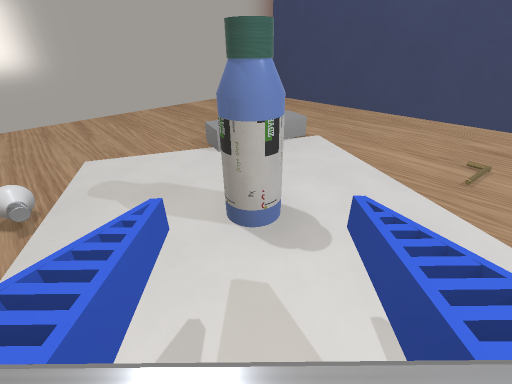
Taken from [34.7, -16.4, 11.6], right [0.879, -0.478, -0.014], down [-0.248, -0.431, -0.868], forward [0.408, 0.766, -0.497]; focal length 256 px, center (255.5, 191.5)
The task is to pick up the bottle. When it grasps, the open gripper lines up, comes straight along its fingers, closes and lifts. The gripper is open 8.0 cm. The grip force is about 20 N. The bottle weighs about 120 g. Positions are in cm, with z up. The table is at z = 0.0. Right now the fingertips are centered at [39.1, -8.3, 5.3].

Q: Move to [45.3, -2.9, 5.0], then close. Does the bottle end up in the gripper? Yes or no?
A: No
